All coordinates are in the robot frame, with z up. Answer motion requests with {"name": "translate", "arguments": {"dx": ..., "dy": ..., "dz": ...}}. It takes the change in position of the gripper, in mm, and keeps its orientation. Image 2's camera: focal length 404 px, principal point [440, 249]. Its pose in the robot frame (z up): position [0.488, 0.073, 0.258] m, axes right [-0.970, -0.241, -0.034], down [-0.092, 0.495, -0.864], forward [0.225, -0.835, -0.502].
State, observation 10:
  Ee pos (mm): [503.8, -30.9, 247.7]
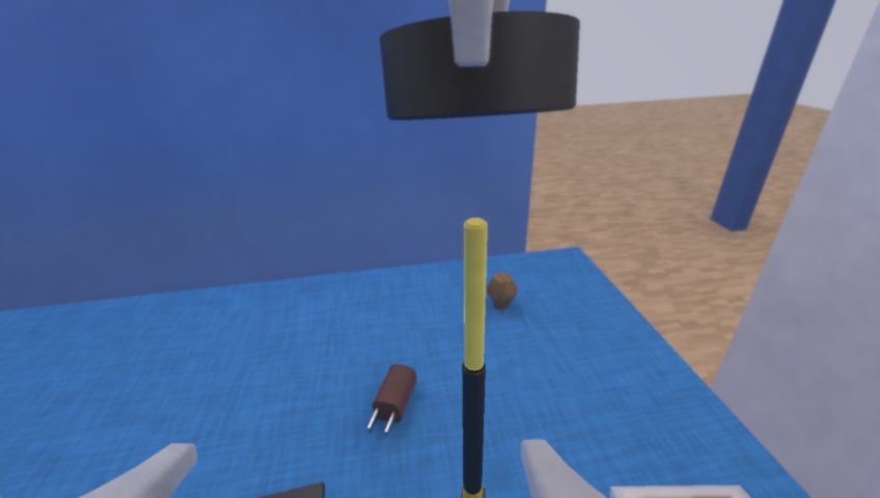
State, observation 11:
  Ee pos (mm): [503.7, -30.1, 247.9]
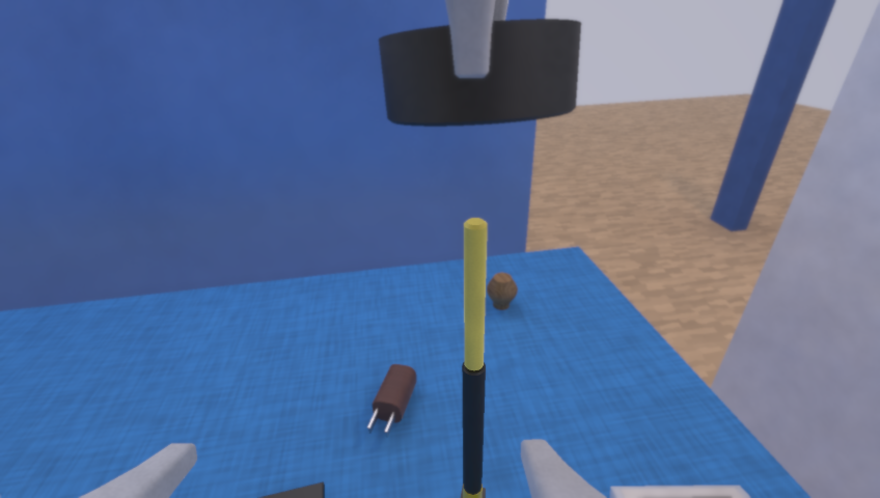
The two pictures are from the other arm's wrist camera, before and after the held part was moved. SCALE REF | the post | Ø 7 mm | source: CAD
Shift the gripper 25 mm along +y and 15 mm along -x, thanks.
{"name": "translate", "arguments": {"dx": -15.0, "dy": 25.0, "dz": 0.0}}

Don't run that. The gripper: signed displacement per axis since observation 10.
[-0.1, 0.8, 0.2]

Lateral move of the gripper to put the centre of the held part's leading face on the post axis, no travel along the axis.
{"name": "translate", "arguments": {"dx": 1.3, "dy": -3.6, "dz": 0.0}}
